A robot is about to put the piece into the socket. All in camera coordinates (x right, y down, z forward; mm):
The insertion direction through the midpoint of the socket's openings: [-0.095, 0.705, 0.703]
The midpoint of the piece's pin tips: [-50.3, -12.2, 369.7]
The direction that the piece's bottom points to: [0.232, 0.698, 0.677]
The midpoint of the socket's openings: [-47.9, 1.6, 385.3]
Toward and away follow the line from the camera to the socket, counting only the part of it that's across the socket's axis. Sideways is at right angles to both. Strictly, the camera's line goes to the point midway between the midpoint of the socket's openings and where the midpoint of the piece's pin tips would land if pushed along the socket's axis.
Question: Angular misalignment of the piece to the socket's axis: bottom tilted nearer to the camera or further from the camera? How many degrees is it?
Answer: Nearer, 2 deg

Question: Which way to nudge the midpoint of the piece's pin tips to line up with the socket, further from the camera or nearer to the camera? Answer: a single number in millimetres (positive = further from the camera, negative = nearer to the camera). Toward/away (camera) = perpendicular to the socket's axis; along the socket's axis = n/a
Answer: 1.0

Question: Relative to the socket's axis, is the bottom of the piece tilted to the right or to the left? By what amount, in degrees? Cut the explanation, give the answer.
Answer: Right, 19 deg

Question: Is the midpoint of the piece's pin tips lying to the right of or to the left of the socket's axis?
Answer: Left
